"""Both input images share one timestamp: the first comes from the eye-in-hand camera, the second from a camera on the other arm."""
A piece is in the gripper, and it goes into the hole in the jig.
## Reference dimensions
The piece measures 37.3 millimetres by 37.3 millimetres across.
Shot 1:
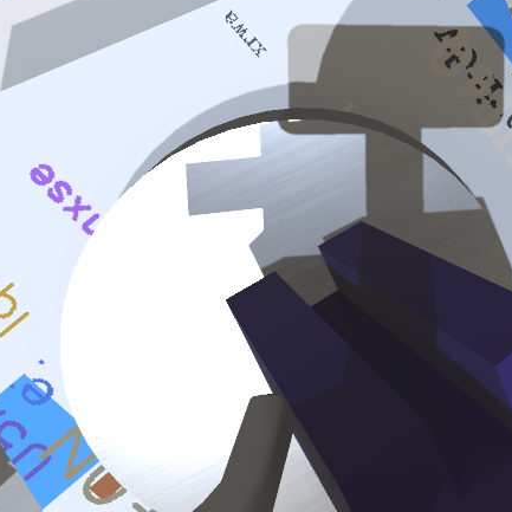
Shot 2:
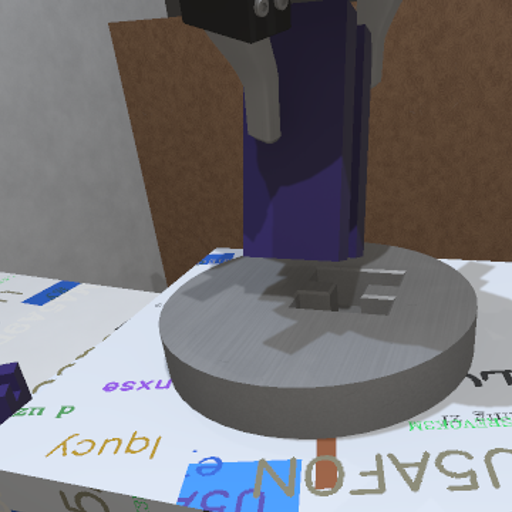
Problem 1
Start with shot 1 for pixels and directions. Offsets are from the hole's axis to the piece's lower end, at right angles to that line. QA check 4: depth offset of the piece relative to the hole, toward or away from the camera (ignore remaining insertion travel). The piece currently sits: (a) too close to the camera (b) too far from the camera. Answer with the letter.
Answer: a
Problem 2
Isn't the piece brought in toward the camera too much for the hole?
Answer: Yes
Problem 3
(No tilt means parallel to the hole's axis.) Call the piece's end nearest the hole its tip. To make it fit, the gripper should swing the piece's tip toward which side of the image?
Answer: Right
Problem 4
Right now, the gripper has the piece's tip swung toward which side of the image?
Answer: Left
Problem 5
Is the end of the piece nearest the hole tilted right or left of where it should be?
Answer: left
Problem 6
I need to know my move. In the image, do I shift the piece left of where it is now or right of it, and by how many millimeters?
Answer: Right of it, 5.6 mm
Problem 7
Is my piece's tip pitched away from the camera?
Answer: Yes.
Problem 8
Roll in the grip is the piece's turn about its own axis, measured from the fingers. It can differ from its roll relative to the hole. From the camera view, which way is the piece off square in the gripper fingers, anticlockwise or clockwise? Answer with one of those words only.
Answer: anticlockwise
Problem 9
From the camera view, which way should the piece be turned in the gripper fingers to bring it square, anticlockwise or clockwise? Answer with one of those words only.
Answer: clockwise
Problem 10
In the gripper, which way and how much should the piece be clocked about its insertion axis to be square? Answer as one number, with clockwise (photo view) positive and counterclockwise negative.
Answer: 25°
